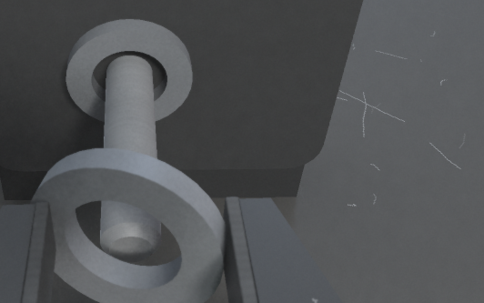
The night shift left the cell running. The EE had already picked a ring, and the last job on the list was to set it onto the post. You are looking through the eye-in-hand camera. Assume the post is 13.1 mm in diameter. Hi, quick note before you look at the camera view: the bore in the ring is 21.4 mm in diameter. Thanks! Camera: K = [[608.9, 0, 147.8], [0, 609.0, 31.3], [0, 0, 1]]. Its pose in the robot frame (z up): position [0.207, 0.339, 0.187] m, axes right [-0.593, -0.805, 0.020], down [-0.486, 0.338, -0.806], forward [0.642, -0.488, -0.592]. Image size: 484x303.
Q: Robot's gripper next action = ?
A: Swing the ring's back end 18 degrees to the right and 6 degrees further from the camera, pivoting on its leading end. Shift the ring 19.2 mm further from the camera. Then slide it straight on.

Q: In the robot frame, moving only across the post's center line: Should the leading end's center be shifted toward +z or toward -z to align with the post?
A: -z

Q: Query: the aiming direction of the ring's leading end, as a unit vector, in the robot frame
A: [0.61, -0.79, -0.09]

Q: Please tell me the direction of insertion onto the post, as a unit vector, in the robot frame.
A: [0.82, -0.57, 0.00]

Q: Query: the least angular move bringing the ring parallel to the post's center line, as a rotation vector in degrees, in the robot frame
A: [-3, -5, 18]
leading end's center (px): (130, 224)
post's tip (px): (130, 249)
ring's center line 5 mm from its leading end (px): (122, 245)
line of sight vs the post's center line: 56 degrees
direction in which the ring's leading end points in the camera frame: [0.27, -0.49, 0.83]
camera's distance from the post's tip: 13.6 cm
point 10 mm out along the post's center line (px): (131, 294)
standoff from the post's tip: 7.7 mm
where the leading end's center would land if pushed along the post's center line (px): (130, 190)
